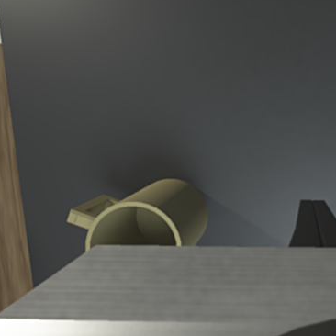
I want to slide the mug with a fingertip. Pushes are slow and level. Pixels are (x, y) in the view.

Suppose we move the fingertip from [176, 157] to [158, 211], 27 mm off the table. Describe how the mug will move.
It slides along with almost no turn.
